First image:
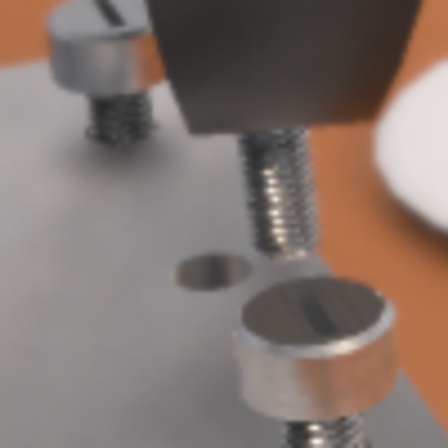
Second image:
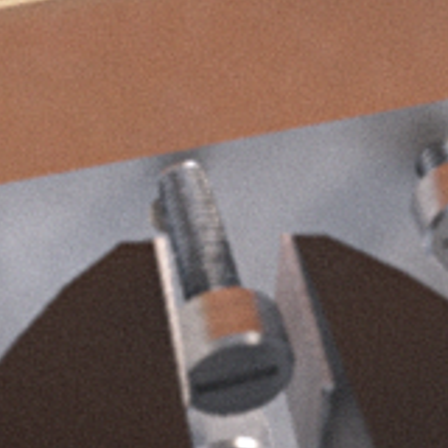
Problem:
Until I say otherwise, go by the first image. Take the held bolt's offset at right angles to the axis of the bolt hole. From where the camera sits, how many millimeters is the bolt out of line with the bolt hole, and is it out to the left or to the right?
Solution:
6.3 mm, to the right

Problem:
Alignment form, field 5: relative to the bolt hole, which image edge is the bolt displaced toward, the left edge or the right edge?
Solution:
Right edge

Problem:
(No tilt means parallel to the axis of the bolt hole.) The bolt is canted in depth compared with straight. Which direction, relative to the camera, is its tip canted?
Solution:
Away from the camera

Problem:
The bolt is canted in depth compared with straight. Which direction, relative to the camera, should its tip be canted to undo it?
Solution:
Toward the camera

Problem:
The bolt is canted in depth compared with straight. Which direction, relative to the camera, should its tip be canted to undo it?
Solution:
Toward the camera
